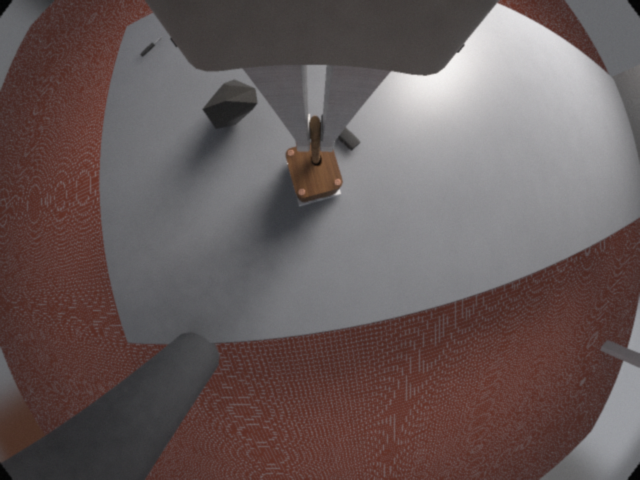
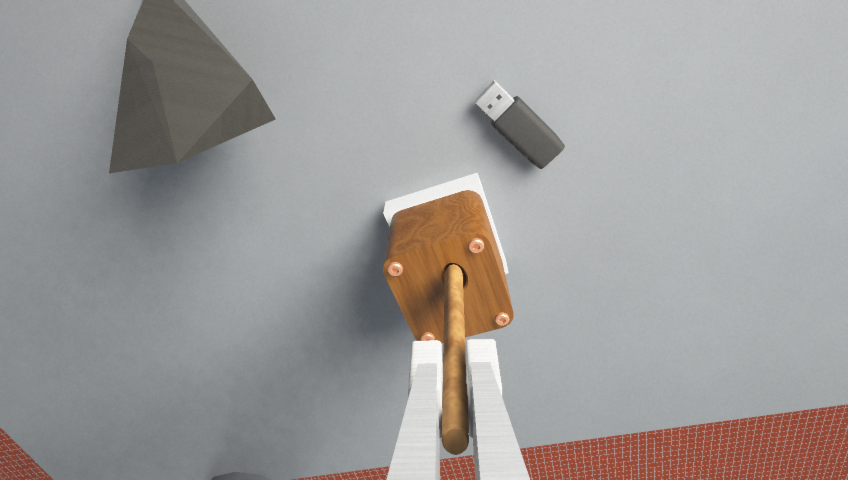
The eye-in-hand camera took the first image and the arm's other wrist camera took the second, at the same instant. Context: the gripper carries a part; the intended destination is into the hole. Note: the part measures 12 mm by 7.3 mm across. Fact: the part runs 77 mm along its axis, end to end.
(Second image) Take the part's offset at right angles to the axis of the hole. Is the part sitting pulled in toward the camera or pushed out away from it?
Pulled in toward the camera, 2 mm.

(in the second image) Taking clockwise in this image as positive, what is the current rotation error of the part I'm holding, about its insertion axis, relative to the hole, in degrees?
+17°
